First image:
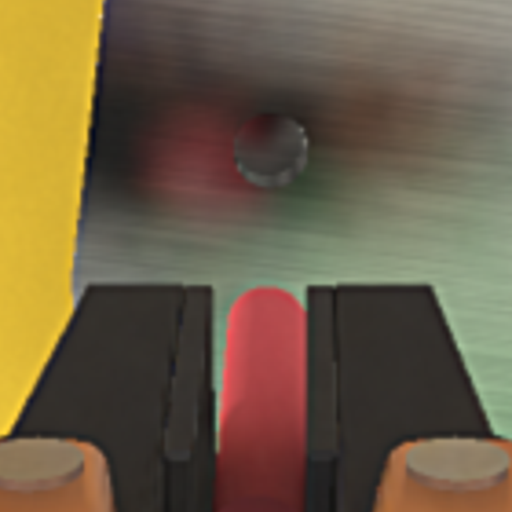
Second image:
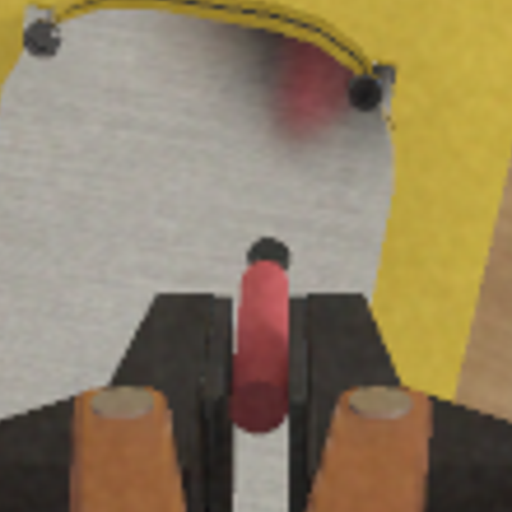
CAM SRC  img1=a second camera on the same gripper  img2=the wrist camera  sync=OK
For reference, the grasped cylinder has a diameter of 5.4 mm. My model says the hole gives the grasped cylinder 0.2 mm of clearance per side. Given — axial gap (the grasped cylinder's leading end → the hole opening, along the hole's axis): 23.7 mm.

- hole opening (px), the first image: (270, 150)
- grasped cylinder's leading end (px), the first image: (267, 323)
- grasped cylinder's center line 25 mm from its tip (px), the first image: (260, 474)
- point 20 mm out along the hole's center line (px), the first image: (287, 201)
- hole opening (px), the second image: (268, 258)
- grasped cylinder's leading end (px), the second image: (264, 284)
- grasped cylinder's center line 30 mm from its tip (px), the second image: (259, 392)
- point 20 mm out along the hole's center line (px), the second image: (254, 329)
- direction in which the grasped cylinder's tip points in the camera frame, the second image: [0.00, -0.40, 0.92]
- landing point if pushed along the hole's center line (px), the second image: (281, 203)
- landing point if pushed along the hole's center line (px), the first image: (250, 248)

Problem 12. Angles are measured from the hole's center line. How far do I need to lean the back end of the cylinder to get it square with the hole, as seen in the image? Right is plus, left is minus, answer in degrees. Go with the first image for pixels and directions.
4°

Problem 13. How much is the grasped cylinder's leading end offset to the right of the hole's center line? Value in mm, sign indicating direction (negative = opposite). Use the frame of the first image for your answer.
-1.6

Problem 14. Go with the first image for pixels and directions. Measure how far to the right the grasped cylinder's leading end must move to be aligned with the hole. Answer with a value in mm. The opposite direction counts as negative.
1.6

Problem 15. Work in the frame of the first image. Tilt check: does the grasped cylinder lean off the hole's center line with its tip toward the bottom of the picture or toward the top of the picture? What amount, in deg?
up, 6°

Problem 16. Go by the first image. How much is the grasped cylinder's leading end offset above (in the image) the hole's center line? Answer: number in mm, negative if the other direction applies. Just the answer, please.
-7.7

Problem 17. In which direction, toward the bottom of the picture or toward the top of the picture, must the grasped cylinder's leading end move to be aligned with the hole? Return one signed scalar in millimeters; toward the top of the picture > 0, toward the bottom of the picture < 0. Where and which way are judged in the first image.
7.7
